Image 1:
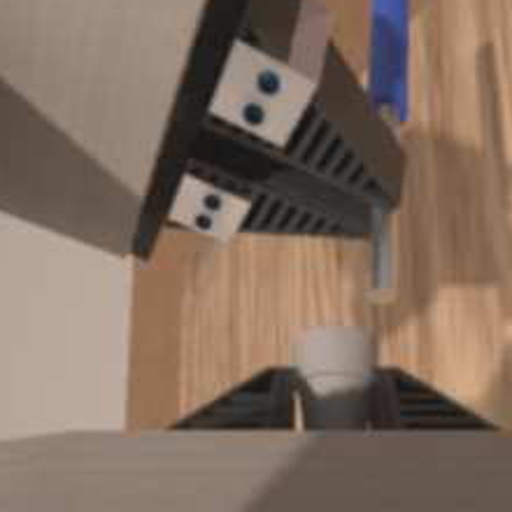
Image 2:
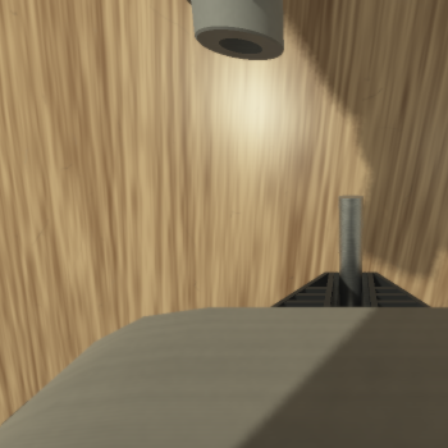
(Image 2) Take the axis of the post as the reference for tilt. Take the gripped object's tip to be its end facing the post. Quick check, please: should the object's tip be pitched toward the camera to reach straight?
No
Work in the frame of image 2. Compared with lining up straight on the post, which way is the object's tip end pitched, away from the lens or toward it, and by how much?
Toward the lens, 4°
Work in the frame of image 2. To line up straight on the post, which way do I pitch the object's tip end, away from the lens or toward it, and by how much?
Away from the lens, 4°
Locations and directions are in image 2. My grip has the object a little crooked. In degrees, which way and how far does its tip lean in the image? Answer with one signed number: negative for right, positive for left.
3°
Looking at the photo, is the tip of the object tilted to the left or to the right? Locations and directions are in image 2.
To the left.
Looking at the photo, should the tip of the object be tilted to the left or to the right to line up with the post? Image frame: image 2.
To the right.
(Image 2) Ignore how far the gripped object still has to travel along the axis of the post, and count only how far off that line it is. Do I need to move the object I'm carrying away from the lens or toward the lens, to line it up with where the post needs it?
I need to move it away from the lens.
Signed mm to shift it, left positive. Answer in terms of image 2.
-21.4 mm
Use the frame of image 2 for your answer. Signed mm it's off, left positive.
21.4 mm
